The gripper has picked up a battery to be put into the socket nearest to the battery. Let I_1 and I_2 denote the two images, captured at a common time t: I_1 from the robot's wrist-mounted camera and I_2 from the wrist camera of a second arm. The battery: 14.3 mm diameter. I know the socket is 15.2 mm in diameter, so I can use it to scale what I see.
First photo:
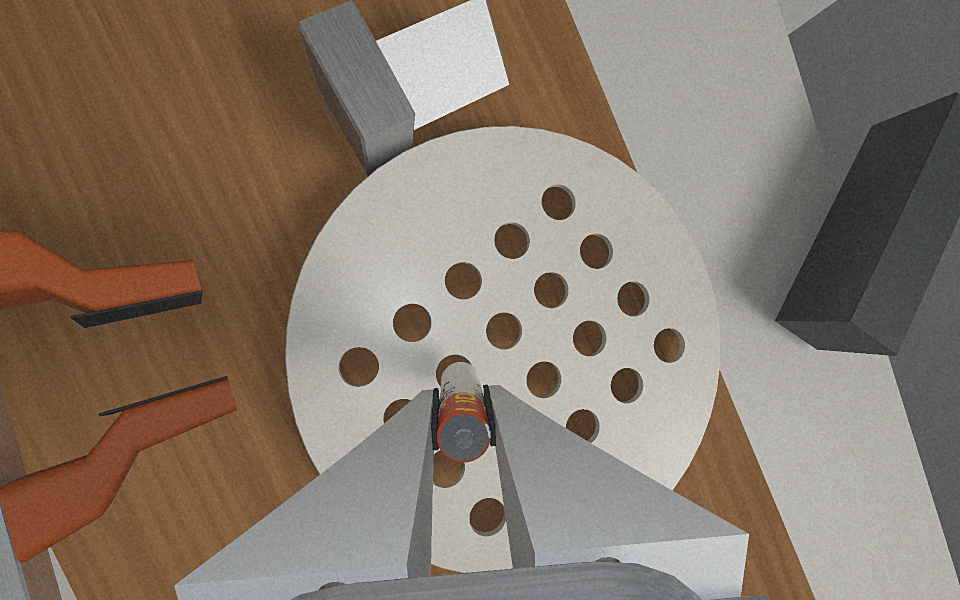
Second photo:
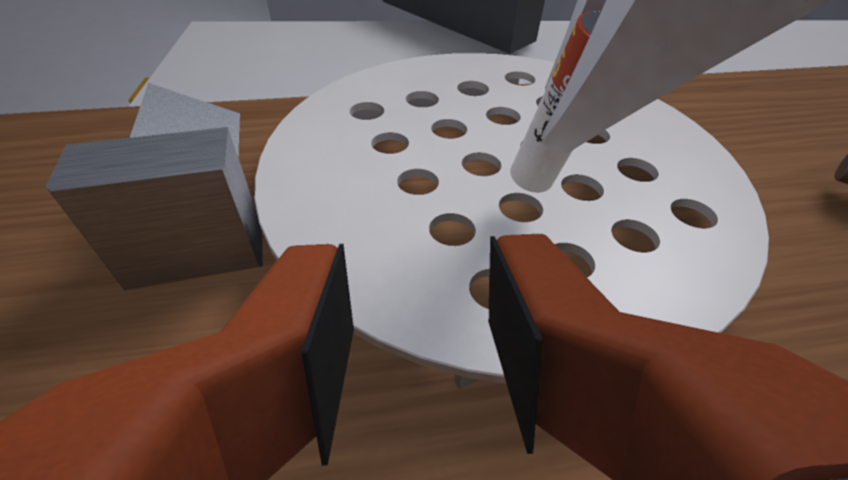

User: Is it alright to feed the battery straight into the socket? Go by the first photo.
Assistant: No. Swing the battery's back end 7° right and 9° up in the image, pivoting on its tip. Move the battery 1 mm up in the image. Then push it straight in.
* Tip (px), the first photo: [460, 380]
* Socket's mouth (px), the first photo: [454, 373]
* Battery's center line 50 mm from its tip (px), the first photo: [463, 437]
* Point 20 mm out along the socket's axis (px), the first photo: [462, 380]
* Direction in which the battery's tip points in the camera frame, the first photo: [-0.06, -0.13, 0.99]
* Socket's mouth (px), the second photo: [520, 206]
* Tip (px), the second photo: [531, 176]
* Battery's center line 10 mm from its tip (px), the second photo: [543, 153]
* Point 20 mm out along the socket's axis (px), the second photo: [532, 158]
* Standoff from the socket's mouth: 13 mm
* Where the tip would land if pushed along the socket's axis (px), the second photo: [523, 206]
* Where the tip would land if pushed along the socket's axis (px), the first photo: [455, 375]

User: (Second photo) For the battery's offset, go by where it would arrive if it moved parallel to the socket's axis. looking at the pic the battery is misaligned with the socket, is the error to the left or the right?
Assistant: to the right

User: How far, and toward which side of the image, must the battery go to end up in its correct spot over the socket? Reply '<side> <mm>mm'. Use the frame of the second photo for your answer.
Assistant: left 1mm
